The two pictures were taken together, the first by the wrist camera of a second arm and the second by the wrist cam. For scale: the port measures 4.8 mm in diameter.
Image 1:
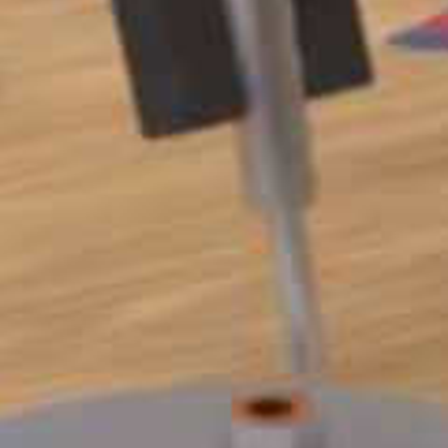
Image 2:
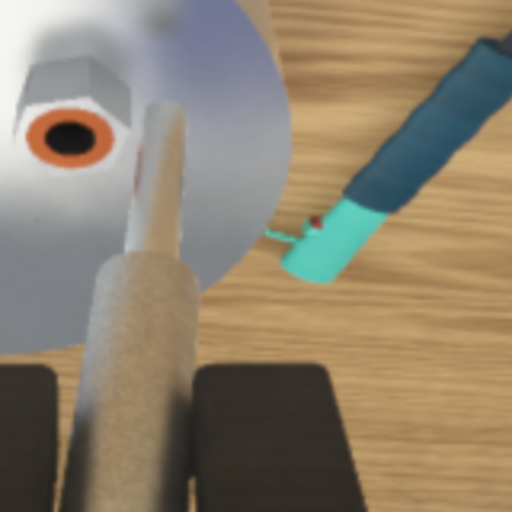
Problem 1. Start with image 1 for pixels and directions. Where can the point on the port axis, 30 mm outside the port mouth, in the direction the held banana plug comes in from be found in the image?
[264, 109]
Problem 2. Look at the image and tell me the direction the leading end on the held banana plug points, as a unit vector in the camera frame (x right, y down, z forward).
[0.17, 0.92, 0.35]
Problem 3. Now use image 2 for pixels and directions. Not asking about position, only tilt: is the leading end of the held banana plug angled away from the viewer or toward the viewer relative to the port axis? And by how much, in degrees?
4.3° away
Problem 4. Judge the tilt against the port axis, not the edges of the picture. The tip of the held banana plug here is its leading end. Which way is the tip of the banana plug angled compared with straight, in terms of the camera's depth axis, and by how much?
Away from the camera, 4.3°
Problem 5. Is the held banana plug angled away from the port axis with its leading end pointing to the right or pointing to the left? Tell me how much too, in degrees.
6.4° right
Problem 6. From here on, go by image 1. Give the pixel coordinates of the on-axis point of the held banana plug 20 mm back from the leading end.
[279, 181]
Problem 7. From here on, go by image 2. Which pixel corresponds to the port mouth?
[70, 138]
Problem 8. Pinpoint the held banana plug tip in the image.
[166, 113]
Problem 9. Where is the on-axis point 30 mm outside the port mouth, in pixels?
[45, 496]
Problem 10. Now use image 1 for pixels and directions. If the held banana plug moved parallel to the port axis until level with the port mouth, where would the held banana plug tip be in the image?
[309, 373]
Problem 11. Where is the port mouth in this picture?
[270, 408]
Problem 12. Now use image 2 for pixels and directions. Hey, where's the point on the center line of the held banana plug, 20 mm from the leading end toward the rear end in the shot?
[145, 310]
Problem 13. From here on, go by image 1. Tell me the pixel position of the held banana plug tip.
[309, 368]
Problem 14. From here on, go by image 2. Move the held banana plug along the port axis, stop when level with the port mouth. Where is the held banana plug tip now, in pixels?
[166, 108]
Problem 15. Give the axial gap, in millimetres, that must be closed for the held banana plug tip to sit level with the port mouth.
0.6 mm
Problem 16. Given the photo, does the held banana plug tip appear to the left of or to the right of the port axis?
Right
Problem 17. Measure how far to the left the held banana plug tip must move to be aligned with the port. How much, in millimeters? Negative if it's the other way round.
8.6
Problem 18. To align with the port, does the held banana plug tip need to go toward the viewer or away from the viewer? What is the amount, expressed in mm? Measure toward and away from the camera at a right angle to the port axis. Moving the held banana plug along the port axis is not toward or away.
4.0 mm away
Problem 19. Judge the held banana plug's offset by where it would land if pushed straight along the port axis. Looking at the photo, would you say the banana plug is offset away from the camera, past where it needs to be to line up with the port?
No
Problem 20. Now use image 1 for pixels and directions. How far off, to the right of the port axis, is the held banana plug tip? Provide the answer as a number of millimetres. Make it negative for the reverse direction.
3.9
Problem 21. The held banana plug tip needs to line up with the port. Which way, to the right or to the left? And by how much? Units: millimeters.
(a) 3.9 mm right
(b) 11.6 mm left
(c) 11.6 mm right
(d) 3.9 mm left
d
